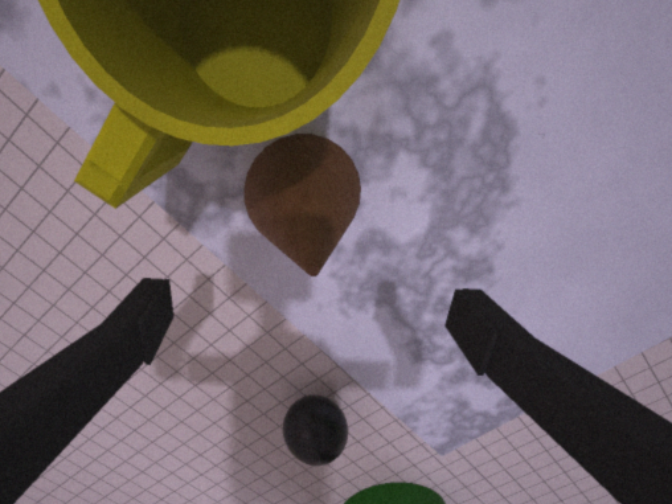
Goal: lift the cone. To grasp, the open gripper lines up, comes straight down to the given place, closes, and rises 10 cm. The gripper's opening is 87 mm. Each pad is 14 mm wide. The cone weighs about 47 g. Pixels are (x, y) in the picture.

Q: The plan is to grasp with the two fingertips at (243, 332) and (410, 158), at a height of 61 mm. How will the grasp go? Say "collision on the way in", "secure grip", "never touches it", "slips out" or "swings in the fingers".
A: secure grip
